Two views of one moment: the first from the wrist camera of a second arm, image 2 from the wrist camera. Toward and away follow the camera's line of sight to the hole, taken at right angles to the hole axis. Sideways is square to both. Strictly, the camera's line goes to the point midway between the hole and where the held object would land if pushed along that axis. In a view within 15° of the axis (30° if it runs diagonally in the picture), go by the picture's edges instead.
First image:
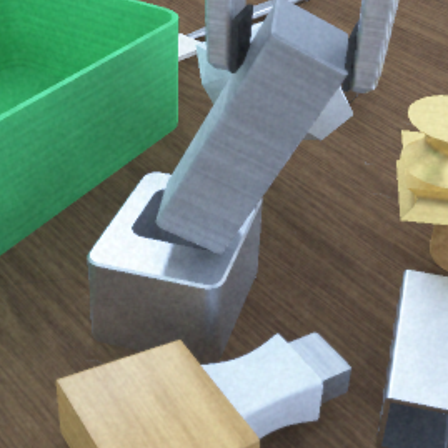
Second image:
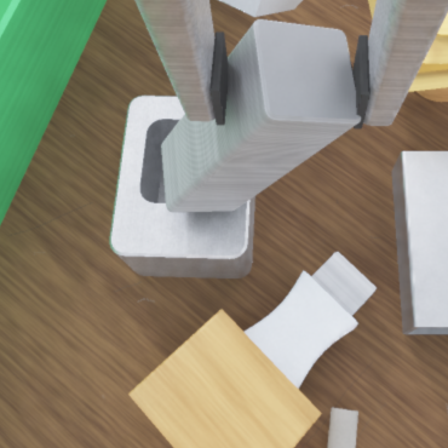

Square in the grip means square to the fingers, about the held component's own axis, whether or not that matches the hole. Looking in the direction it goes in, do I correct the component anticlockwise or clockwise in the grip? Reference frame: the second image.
clockwise
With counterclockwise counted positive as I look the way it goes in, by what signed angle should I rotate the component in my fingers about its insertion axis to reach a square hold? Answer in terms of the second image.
-10.4°
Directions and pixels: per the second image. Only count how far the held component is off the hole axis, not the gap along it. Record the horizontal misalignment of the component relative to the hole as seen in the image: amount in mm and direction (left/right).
1.3 mm right
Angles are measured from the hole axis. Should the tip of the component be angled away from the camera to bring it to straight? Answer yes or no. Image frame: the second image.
no
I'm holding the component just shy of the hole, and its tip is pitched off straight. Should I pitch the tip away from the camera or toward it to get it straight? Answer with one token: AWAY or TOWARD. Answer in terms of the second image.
TOWARD
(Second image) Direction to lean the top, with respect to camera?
Away from the camera.
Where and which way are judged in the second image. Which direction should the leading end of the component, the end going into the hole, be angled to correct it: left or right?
right
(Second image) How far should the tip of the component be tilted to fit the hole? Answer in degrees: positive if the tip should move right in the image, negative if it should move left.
+23.2°
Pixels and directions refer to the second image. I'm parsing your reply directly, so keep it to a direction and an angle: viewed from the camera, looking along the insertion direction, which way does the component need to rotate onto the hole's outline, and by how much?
clockwise 10.5°
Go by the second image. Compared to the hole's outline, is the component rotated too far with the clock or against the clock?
against
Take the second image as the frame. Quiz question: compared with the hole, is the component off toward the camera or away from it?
Toward it
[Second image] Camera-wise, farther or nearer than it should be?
Nearer
